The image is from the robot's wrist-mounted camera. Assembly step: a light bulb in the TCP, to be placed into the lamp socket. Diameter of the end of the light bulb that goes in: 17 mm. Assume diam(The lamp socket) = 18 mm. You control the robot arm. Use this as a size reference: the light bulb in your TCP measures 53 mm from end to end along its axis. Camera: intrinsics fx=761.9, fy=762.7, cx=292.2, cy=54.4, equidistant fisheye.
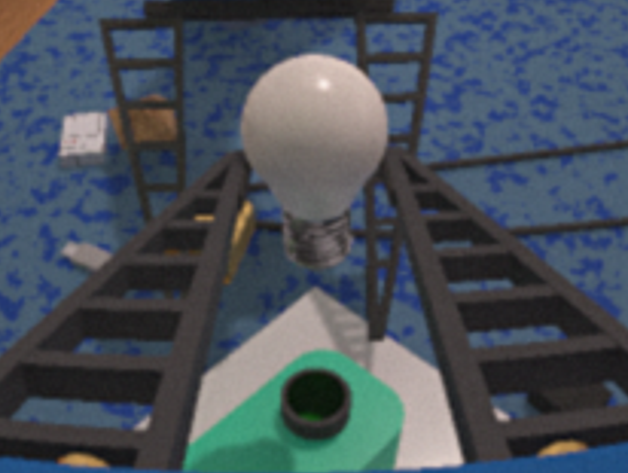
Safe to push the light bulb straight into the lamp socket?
No. Tilt the light bulb's top 3.3° to the near side, pivoting on its lower end. Shift the light bulb 0.0007 m left and 0.0076 m to the near side. Then guide it straight in.
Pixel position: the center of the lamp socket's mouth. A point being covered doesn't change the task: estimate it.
(315, 395)
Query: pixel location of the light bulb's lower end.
(317, 248)
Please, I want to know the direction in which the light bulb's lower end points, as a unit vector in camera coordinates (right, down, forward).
[0.04, 0.87, 0.50]
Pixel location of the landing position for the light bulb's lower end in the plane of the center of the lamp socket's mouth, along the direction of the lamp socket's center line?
(318, 375)
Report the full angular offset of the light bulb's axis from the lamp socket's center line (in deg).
3.4
